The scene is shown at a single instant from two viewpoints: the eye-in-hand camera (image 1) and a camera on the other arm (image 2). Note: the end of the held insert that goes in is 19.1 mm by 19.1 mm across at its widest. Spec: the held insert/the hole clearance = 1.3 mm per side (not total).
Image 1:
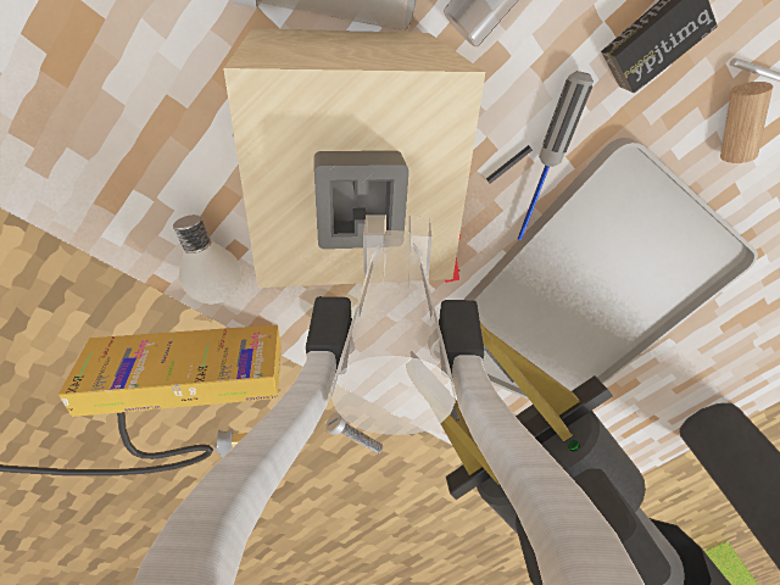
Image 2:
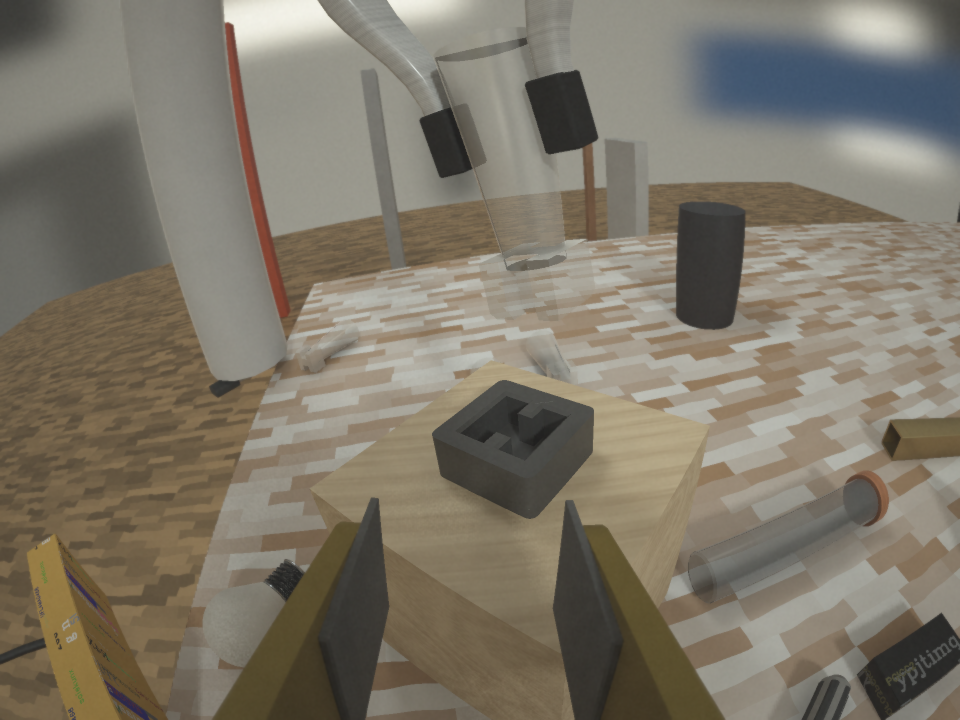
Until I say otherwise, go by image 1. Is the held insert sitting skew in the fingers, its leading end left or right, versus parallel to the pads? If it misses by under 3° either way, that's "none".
none
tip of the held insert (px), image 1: [397, 240]
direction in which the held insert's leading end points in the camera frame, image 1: [0.04, -0.59, 0.81]
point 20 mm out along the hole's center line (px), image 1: [367, 235]
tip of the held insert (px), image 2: [545, 307]

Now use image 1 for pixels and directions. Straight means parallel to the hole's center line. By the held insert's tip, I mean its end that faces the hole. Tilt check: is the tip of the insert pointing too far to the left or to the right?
right

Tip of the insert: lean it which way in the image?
Left
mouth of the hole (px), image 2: [514, 422]
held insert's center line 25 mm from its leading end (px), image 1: [396, 285]
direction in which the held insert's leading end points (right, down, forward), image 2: [0.22, 0.90, 0.37]

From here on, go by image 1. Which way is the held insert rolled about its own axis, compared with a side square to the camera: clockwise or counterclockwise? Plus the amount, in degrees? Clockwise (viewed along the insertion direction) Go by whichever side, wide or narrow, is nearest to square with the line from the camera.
0°

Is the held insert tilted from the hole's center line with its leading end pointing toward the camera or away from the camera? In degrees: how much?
3° away

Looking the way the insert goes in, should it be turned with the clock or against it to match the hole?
With it

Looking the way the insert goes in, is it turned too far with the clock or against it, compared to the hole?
Against it
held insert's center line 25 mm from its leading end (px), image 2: [524, 206]

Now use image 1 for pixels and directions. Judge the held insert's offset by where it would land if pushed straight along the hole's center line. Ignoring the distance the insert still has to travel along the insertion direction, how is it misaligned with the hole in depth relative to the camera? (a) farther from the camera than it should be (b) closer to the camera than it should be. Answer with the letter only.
b

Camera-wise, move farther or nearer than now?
Farther
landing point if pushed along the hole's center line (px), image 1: [383, 194]

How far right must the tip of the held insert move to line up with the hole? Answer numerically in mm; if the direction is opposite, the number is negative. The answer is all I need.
-9.2

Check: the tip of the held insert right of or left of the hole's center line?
right
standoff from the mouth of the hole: 34.0 mm
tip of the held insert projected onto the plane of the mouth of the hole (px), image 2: [549, 419]
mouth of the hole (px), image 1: [361, 209]
